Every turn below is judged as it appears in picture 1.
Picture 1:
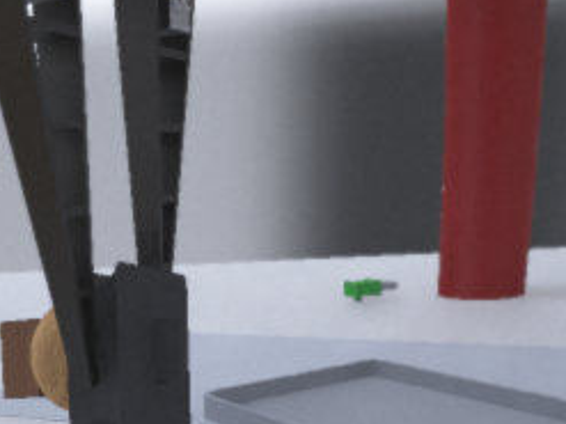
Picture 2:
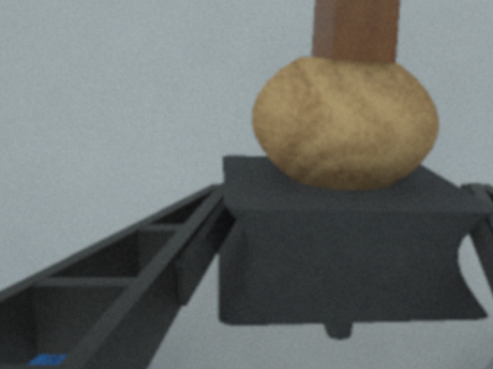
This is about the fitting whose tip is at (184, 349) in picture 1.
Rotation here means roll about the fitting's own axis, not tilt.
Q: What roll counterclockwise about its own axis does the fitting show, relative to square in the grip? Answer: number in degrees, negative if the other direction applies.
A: -13
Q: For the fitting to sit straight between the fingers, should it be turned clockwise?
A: no
